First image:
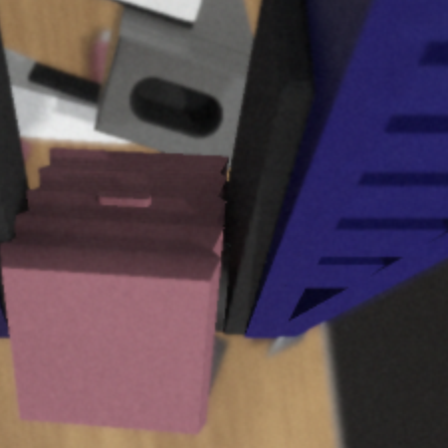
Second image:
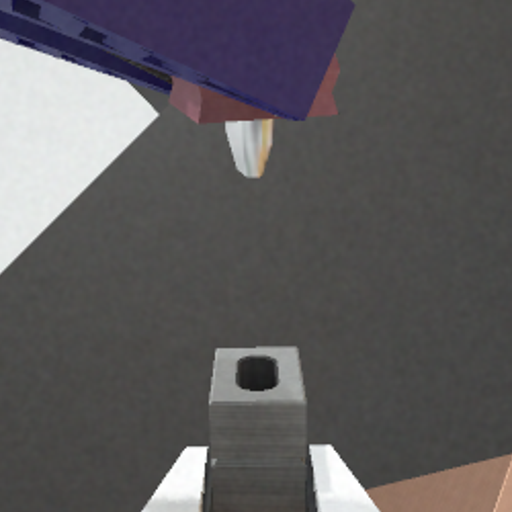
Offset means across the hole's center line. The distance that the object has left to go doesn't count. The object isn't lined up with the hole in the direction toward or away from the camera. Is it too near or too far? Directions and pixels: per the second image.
Too near
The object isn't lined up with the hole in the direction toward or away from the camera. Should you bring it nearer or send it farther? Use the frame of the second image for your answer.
Farther
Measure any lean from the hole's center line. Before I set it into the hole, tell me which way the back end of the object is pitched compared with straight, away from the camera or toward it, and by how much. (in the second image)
Toward the camera by 5°
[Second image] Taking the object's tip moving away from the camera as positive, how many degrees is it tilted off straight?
5°
